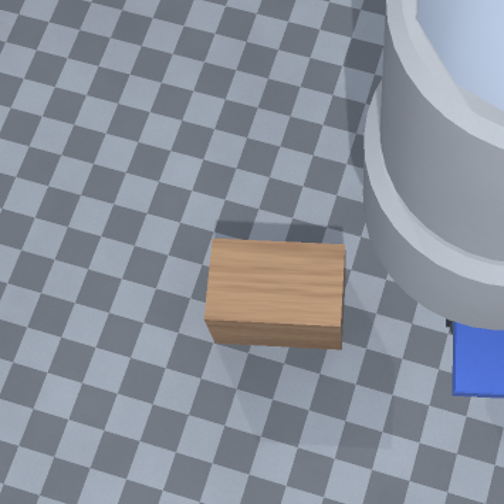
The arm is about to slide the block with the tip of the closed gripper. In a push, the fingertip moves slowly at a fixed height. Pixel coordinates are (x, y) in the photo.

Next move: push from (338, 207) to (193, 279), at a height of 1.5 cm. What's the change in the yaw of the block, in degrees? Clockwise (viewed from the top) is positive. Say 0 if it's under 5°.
-24
